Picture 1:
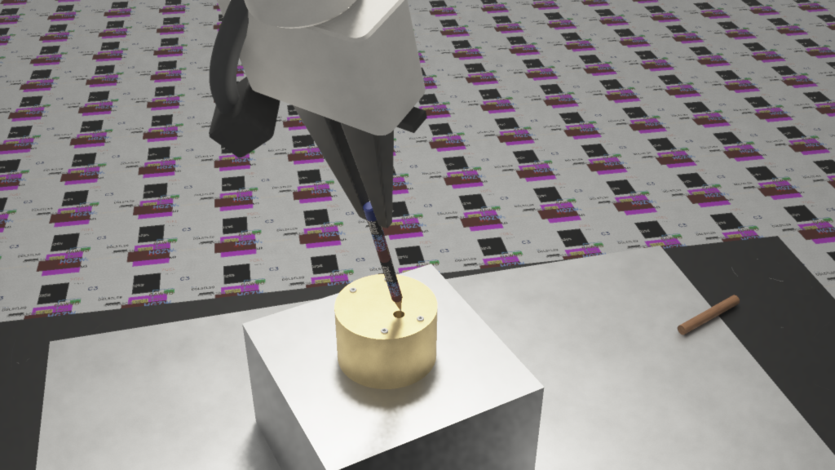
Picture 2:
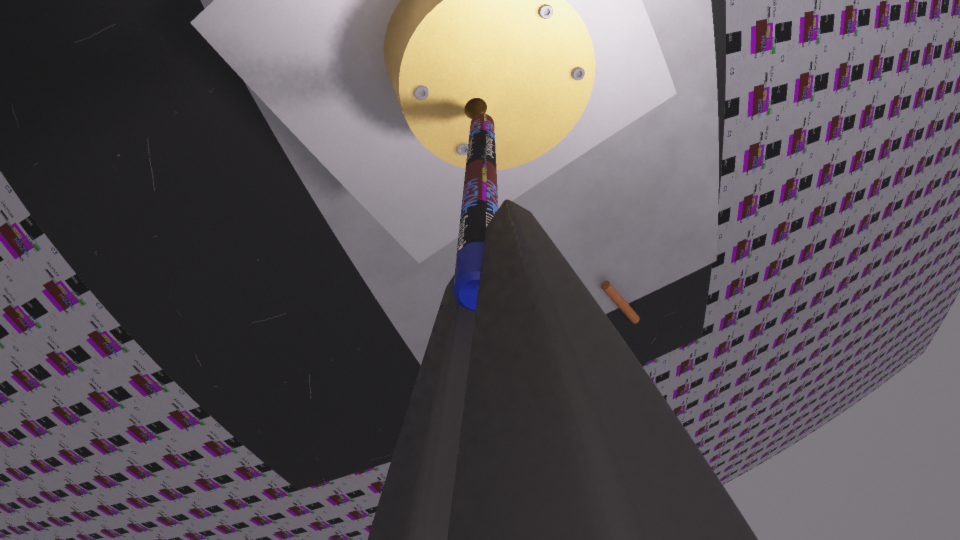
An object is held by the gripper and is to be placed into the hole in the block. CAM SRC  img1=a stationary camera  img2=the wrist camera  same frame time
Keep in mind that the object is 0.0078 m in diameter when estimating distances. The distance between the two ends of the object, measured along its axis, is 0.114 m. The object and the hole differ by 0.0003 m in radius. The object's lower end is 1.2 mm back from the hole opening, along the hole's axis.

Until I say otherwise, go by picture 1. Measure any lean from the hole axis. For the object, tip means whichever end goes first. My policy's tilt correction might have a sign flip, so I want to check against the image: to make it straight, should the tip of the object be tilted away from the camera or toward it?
The tip should be tilted toward the camera.
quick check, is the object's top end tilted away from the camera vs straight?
no
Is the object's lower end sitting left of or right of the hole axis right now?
right
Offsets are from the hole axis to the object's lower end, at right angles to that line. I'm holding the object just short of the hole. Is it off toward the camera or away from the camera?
It's off away from the camera.
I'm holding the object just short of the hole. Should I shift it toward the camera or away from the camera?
I should shift it toward the camera.
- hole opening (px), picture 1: [398, 314]
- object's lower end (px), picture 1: [401, 311]
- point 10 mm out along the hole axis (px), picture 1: [398, 303]
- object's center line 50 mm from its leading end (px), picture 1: [388, 268]
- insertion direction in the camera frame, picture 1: [0.00, 0.82, 0.57]
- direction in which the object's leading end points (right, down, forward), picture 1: [0.16, 0.62, 0.77]
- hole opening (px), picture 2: [475, 108]
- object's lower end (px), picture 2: [482, 112]
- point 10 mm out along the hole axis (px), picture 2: [483, 119]
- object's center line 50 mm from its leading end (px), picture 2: [481, 158]
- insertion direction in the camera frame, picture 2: [-0.28, -0.62, 0.73]
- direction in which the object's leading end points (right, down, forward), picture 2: [0.00, -0.53, 0.85]
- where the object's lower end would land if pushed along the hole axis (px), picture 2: [481, 111]
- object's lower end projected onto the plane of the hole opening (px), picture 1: [401, 312]
